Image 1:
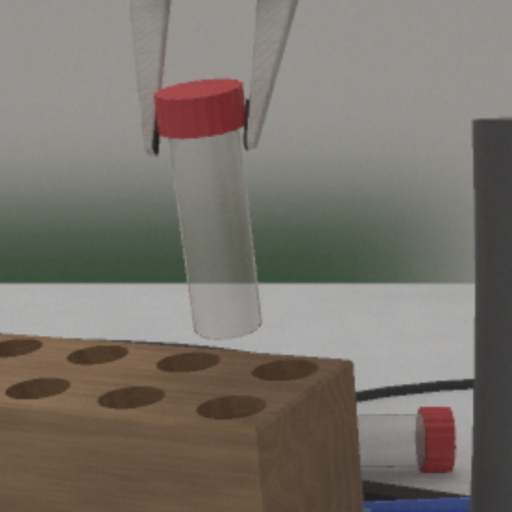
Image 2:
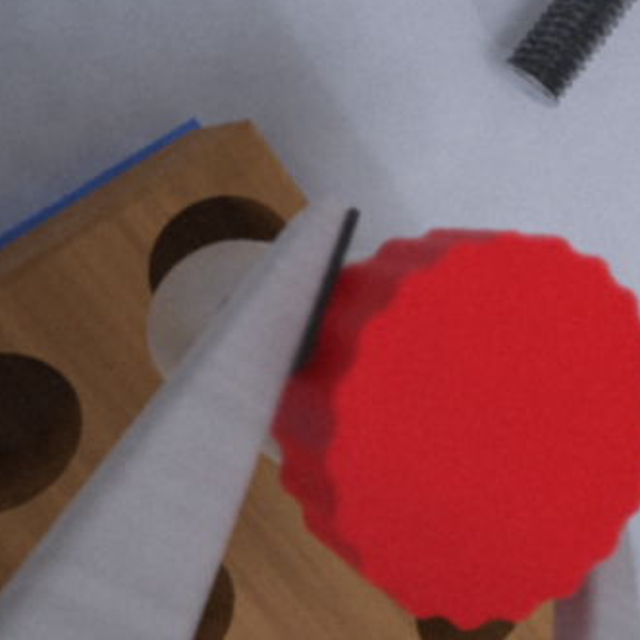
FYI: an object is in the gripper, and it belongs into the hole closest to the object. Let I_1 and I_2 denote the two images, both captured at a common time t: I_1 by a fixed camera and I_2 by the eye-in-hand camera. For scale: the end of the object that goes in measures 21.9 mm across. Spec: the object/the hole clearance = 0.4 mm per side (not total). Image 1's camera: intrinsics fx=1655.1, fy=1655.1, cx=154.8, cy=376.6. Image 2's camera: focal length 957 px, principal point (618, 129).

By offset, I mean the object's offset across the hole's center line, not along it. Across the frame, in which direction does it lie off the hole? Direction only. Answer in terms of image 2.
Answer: left
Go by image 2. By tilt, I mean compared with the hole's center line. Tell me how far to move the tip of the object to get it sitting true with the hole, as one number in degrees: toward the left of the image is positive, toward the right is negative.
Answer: -3°
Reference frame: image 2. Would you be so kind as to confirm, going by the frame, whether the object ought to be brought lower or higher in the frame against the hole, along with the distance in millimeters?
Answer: Higher, 5.1 mm
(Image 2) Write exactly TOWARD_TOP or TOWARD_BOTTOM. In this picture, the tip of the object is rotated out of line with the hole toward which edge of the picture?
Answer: TOWARD_BOTTOM
